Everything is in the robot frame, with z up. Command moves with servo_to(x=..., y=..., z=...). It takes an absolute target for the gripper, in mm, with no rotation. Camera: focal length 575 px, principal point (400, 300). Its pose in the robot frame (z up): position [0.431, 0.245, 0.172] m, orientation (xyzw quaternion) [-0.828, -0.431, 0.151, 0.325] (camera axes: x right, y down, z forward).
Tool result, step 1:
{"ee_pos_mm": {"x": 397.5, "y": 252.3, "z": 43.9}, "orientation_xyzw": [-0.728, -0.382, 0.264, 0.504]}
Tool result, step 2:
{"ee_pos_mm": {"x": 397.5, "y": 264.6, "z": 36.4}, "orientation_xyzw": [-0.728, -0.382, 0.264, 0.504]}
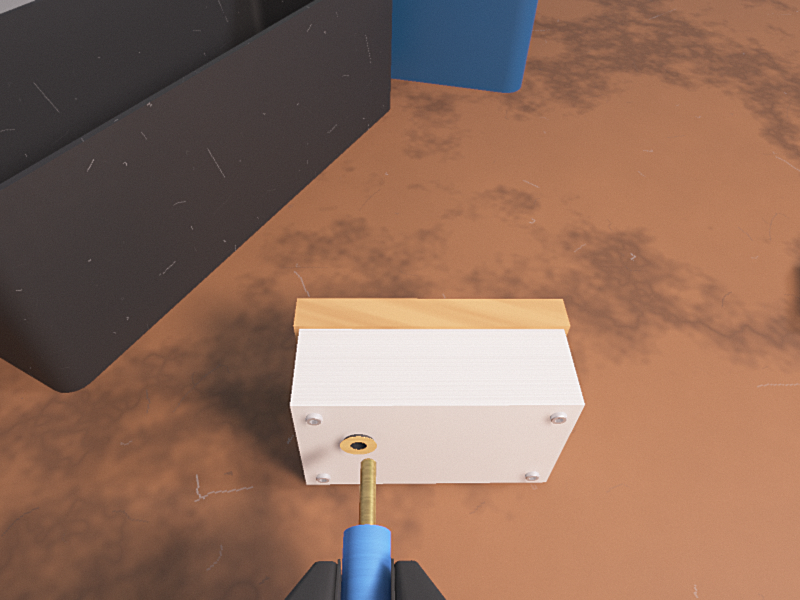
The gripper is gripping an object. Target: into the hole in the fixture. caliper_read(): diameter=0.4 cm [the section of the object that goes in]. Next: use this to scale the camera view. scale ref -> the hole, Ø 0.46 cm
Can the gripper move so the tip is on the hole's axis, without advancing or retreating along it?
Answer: servo_to(x=395.9, y=262.2, z=27.4)

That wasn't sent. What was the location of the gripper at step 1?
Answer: {"x": 397.5, "y": 252.3, "z": 43.9}
